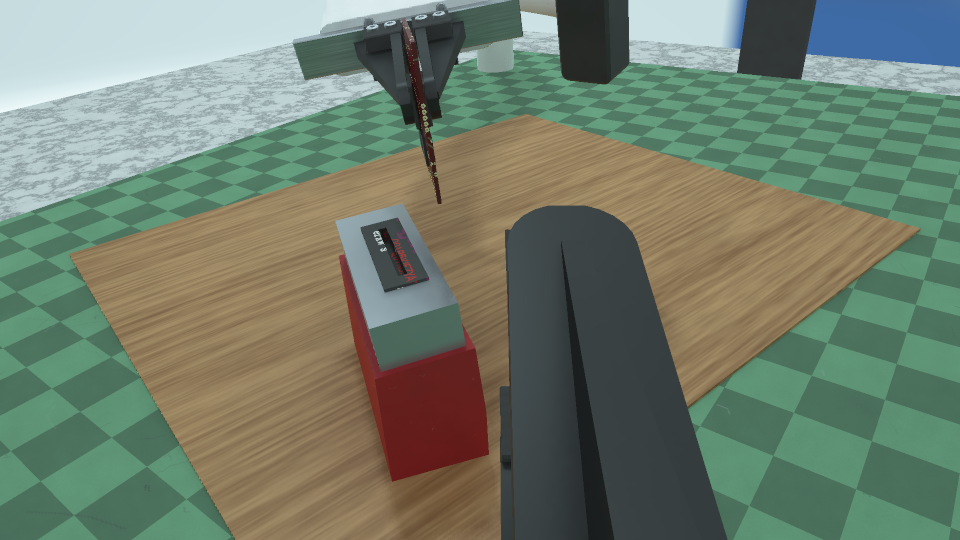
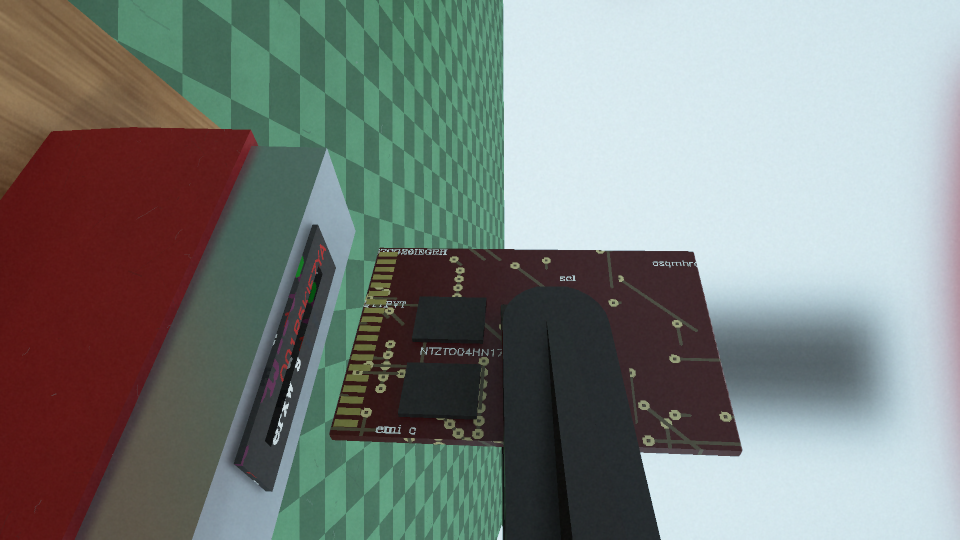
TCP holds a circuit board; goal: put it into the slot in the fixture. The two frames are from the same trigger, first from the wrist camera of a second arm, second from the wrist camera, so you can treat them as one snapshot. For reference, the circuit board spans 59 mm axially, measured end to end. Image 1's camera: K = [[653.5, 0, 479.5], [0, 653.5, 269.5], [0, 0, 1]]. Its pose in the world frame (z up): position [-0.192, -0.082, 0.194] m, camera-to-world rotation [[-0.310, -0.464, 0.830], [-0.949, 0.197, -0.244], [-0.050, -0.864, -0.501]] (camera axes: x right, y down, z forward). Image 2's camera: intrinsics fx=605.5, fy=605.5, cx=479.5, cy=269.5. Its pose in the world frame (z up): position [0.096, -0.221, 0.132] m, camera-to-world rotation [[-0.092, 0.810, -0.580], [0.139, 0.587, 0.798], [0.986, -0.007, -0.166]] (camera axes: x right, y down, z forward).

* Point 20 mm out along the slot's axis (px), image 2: x=388, y=353
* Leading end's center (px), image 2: x=357, y=331
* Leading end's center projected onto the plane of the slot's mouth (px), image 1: x=441, y=226
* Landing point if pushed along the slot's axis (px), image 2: x=245, y=325
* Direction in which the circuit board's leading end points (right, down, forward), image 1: [0.11, 0.83, 0.54]
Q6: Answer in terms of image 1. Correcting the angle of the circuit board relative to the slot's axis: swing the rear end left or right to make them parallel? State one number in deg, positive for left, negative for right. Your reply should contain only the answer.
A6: 1
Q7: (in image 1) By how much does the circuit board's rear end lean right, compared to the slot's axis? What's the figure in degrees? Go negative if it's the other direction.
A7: 1
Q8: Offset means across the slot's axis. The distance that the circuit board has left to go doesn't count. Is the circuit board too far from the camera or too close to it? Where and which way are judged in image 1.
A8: Too far from the camera, by 11.1 mm.
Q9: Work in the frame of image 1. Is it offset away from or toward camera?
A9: Away
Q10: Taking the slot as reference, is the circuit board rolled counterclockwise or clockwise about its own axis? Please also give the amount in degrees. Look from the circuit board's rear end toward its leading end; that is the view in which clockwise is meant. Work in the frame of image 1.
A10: Clockwise, 8 deg
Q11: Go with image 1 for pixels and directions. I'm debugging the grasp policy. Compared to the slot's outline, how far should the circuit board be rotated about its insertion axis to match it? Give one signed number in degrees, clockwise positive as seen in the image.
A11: -8°
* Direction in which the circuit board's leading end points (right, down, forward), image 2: [-1.00, -0.01, 0.09]
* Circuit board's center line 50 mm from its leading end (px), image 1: x=412, y=55
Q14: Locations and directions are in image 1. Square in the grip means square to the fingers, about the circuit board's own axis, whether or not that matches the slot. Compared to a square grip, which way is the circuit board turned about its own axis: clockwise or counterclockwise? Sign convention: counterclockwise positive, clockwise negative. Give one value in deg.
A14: 3
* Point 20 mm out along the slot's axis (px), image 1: x=381, y=205
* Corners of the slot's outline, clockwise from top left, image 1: x=377, y=229, x=385, y=227, x=407, y=273, x=398, y=276
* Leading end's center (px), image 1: x=433, y=182
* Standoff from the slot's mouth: 20.2 mm
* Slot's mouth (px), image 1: x=391, y=250
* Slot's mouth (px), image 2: x=296, y=348
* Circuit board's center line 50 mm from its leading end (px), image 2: x=655, y=338
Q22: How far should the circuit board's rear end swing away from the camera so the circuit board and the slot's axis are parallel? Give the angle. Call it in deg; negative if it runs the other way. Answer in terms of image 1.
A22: 2
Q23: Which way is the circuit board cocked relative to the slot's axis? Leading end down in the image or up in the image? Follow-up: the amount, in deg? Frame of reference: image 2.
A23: Down, 2 deg
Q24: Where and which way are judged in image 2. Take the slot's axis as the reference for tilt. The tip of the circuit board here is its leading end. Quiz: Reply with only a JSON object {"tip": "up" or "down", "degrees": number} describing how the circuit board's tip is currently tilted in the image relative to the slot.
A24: {"tip": "down", "degrees": 2}
